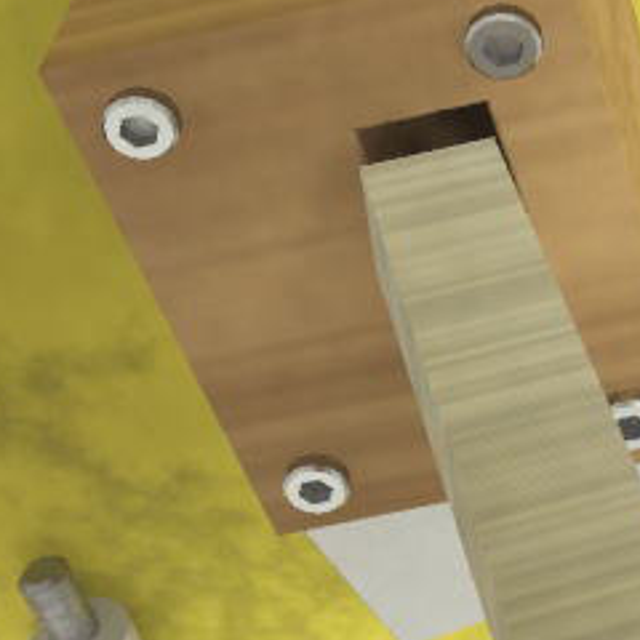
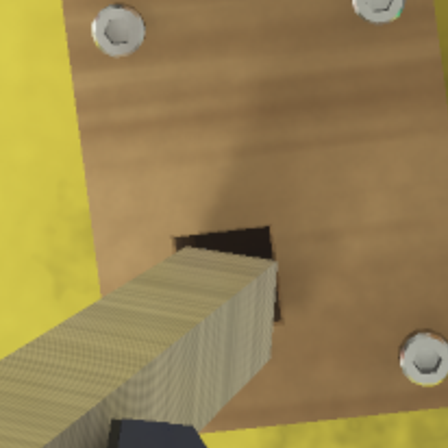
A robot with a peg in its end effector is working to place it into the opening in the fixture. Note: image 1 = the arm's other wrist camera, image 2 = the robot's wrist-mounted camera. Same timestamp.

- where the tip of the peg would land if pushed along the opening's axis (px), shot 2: (228, 286)
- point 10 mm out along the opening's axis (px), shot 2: (227, 312)
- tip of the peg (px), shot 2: (227, 302)
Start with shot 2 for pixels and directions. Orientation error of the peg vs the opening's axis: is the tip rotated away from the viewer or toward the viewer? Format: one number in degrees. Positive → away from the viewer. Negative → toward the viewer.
5
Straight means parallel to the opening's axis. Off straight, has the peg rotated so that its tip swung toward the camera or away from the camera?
Away from the camera
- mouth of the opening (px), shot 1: (440, 172)
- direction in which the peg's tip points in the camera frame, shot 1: [-0.32, -0.56, 0.76]
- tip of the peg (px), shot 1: (434, 204)
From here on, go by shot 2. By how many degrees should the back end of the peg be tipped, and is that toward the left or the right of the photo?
16°, toward the right.
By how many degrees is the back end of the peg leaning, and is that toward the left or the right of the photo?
16°, toward the left.
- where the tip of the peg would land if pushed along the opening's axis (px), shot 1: (438, 164)
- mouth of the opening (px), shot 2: (227, 279)
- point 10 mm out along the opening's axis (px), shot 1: (430, 257)
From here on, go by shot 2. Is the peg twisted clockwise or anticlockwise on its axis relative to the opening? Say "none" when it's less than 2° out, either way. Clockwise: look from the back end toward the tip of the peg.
clockwise
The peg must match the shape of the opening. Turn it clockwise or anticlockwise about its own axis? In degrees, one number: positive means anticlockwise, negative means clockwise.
11
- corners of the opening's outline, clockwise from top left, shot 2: (174, 238), (269, 227), (281, 322), (186, 332)
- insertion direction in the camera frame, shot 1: [-0.04, -0.55, 0.84]
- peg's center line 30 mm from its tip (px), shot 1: (551, 522)
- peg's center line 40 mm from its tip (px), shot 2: (69, 427)
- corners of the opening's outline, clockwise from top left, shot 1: (354, 132), (486, 103), (523, 210), (397, 237)
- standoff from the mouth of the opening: 4.9 mm
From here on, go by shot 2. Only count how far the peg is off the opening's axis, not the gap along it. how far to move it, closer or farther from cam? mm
closer, 0.6 mm
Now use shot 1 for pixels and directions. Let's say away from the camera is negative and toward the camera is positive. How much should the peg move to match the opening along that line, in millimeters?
-0.6 mm
